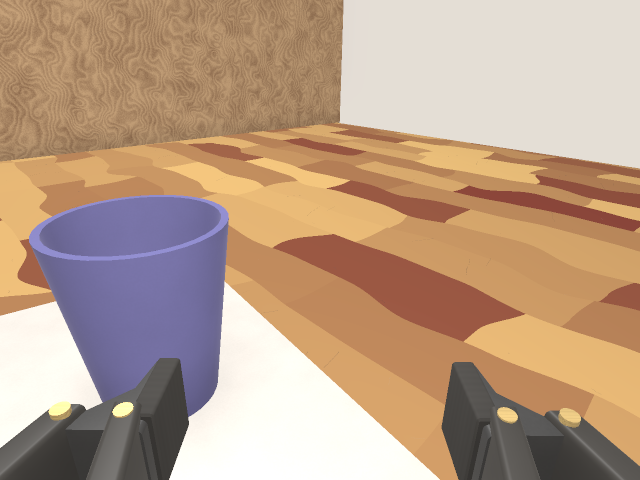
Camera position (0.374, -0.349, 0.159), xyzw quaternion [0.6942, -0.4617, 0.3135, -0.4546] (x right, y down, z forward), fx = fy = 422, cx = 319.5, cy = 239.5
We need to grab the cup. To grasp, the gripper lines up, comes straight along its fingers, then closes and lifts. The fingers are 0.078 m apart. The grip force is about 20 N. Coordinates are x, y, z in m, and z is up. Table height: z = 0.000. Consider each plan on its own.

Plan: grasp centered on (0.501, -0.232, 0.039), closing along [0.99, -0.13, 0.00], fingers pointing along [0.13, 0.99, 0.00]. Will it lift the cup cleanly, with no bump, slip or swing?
No.

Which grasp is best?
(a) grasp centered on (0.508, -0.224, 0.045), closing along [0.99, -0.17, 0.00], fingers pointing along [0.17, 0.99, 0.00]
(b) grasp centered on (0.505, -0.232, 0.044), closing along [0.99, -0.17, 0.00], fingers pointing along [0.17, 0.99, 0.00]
(a)

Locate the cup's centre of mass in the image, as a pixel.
(151, 315)
